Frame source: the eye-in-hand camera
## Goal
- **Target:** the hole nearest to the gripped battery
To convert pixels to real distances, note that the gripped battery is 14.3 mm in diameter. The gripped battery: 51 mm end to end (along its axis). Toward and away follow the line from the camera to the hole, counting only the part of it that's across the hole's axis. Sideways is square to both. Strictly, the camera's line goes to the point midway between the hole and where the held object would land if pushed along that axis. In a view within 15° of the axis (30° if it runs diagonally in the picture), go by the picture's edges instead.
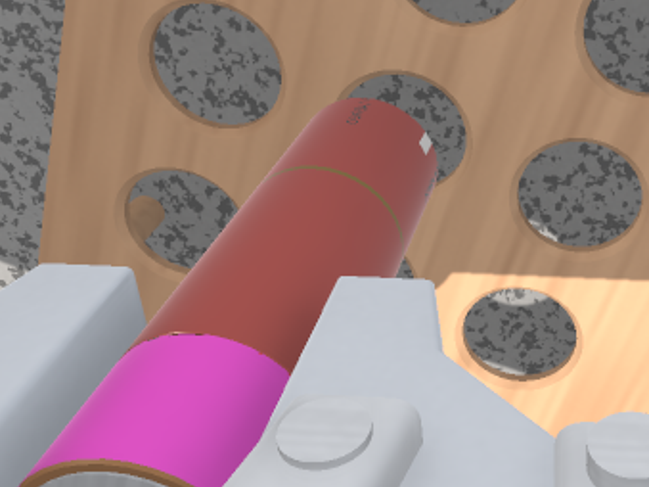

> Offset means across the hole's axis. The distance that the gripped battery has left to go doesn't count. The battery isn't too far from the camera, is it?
No, it isn't.
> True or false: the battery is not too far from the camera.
True
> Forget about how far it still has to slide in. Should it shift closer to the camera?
No
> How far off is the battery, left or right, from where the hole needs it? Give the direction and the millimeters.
1.7 mm left
